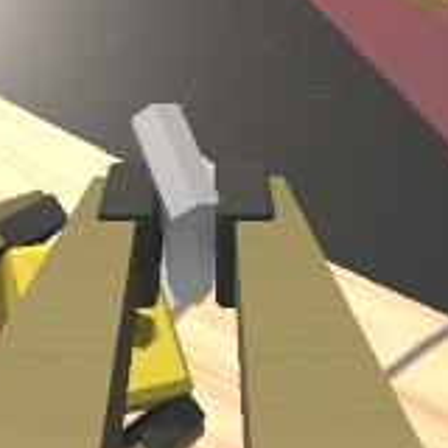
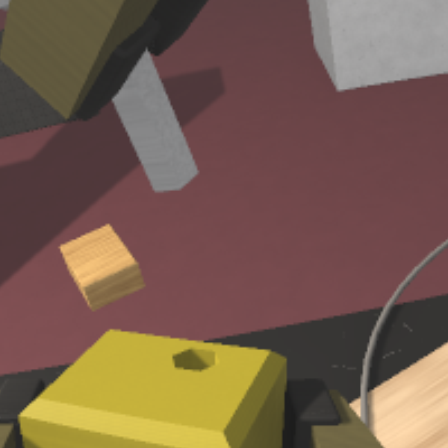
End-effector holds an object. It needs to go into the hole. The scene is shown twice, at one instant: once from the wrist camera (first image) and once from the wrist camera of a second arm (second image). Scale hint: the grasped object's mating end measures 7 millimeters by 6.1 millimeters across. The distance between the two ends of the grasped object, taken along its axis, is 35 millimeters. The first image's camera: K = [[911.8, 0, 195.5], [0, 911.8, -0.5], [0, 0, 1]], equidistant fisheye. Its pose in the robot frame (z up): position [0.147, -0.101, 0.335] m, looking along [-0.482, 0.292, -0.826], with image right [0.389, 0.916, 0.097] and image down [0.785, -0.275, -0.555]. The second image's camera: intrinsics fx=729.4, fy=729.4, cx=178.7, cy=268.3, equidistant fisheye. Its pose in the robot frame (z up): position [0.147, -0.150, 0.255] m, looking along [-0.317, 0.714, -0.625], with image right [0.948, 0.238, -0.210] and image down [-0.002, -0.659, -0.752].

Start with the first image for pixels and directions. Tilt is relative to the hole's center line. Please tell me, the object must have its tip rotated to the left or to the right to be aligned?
To the left.
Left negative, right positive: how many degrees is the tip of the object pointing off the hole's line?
26.9°
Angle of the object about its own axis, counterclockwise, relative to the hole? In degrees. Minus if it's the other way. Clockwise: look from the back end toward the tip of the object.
1.1
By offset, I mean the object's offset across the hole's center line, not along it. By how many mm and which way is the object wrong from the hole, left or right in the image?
4 mm left
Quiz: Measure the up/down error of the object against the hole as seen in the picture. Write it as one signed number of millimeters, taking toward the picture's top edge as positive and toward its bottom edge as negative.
-1 mm
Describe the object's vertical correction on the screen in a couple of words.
Move it up
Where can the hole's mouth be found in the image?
(141, 331)
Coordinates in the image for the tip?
(190, 285)
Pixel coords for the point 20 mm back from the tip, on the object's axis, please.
(188, 230)
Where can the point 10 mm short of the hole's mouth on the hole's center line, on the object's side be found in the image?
(165, 315)
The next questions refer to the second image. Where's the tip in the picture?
(174, 177)
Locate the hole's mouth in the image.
(195, 359)
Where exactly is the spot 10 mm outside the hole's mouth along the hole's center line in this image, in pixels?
(193, 297)
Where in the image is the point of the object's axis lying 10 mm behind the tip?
(147, 114)
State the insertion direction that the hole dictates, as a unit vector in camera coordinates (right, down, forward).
[0.04, 0.93, 0.35]
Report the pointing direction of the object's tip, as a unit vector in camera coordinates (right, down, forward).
[0.33, 0.70, 0.63]
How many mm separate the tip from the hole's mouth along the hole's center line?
29 mm
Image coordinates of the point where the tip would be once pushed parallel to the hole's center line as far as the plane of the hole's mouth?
(183, 373)
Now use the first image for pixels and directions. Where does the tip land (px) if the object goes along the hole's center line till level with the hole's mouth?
(118, 335)
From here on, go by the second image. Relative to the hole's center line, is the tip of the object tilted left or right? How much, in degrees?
17.3 degrees right
